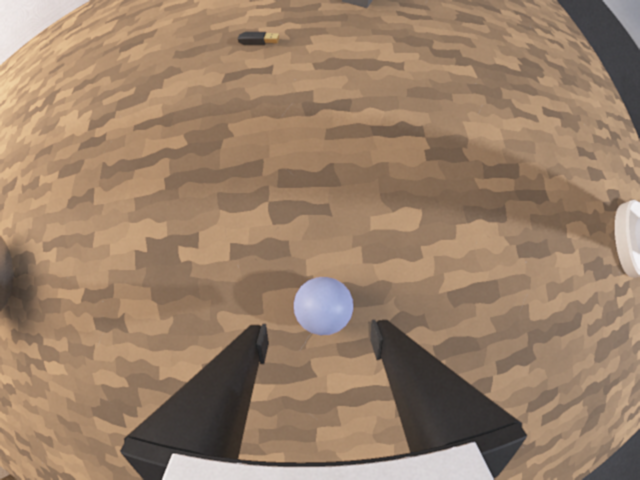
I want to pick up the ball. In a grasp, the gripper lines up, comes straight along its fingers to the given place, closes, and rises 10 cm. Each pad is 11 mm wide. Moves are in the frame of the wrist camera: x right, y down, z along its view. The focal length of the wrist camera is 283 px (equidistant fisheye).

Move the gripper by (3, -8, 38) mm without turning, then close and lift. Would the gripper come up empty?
No

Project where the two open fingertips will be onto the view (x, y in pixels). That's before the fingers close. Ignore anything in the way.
(284, 298) and (365, 295)

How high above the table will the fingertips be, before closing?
23 mm

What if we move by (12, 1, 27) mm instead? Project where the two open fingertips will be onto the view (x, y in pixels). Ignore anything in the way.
(298, 319) and (383, 315)

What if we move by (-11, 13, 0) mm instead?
(246, 358) and (346, 356)

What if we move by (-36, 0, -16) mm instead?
(178, 339) and (284, 343)

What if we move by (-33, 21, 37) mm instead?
(227, 344) and (302, 345)
